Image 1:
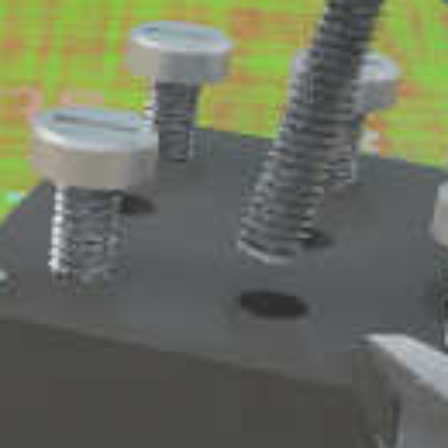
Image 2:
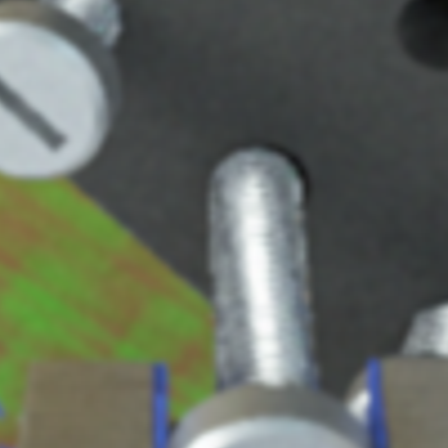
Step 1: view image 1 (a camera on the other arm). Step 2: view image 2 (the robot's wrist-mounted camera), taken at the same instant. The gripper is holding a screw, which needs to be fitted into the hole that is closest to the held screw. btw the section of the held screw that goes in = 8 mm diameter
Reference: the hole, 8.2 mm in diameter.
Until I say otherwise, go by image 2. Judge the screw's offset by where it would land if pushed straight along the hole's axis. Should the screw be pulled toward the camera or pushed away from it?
pushed

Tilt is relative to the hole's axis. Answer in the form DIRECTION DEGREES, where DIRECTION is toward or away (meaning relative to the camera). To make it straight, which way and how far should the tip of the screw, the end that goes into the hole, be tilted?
toward 6

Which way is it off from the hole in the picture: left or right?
Left

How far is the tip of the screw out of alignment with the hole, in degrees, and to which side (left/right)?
13 degrees, left

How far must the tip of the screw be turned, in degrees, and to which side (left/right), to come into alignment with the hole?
13 degrees, right
